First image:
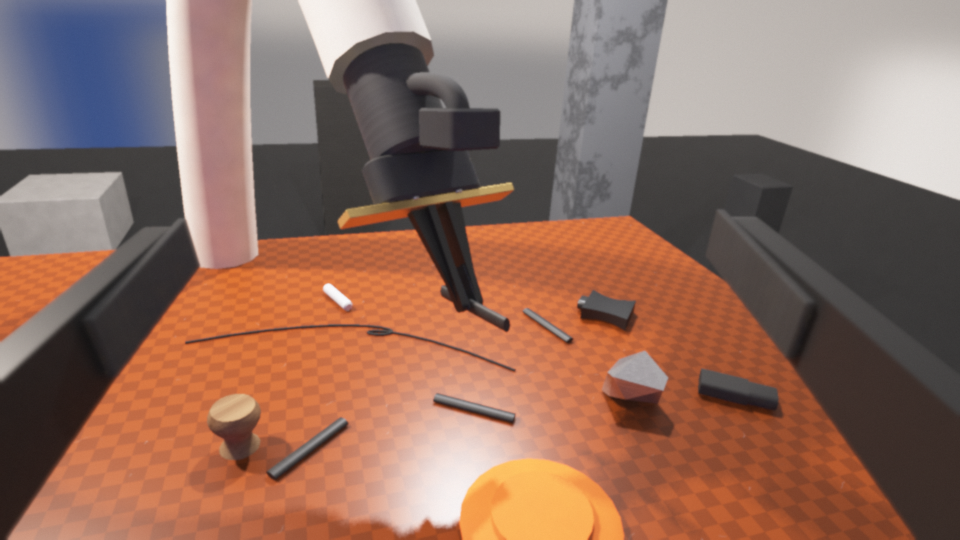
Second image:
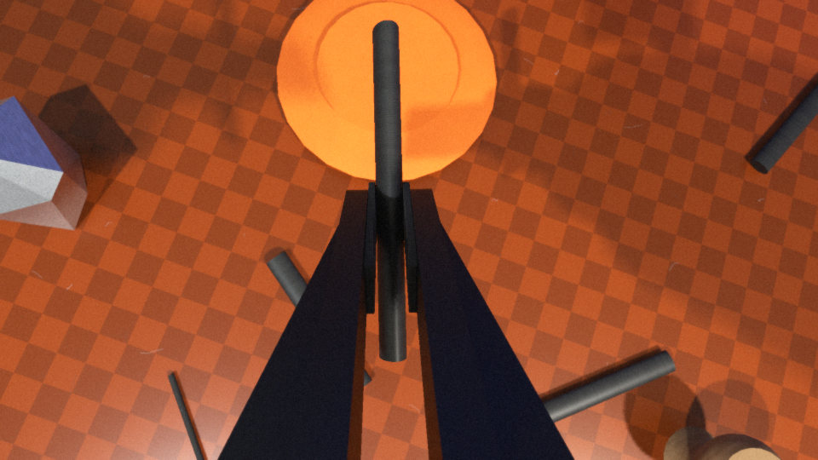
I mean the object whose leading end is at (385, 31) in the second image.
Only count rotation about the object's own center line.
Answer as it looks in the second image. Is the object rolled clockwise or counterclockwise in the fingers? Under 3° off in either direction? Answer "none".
Clockwise

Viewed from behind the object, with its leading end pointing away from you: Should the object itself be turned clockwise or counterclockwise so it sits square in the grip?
Counterclockwise

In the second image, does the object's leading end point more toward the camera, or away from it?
Away
